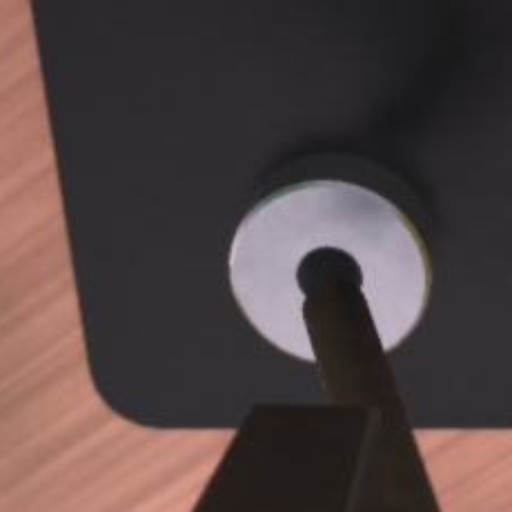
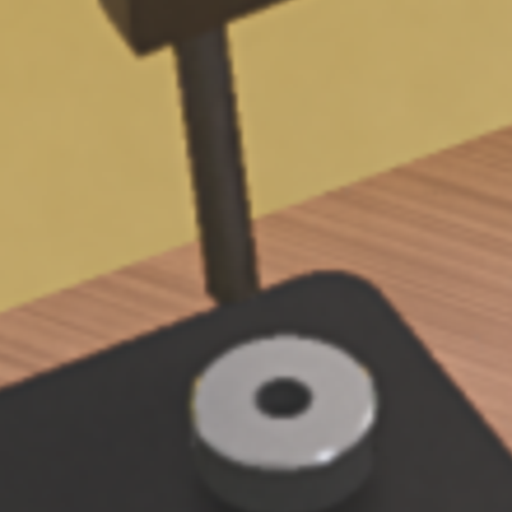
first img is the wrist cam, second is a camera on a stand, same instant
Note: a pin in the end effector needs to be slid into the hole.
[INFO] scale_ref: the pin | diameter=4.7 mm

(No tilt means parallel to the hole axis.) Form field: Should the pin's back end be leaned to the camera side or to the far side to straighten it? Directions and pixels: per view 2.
The back end should be leaned 15° to the camera side.
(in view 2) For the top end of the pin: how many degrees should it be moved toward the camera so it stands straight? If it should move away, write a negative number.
+15°
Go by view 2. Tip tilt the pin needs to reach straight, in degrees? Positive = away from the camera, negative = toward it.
+15°
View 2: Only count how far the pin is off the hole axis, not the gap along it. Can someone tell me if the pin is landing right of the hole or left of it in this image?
It's landing left of it.
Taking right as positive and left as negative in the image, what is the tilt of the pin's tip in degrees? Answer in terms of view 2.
4°
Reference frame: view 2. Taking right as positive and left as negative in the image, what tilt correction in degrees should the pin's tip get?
-4°
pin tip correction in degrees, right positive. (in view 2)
-4
